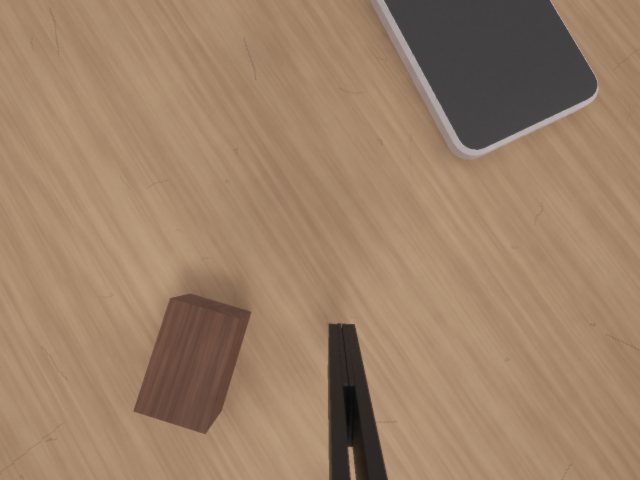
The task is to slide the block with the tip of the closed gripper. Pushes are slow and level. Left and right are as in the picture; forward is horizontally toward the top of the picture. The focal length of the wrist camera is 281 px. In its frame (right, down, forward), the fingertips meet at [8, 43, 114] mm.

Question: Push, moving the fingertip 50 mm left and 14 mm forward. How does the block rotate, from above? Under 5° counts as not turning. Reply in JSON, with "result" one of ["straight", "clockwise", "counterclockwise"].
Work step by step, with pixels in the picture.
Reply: The push goes from [340, 346] to [218, 310].
In the picture, it goes mostly left.
The center of mass is at [197, 357]. Projected to the push's height, it's at [192, 360].
The push's line passes above the center of mass.
Pushing left, above the center of mass, turns it counterclockwise.
Answer: {"result": "counterclockwise"}

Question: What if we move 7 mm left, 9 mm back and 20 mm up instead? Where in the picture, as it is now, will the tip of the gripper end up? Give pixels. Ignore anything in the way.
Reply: [324, 392]

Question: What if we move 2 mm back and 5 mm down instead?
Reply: [340, 347]
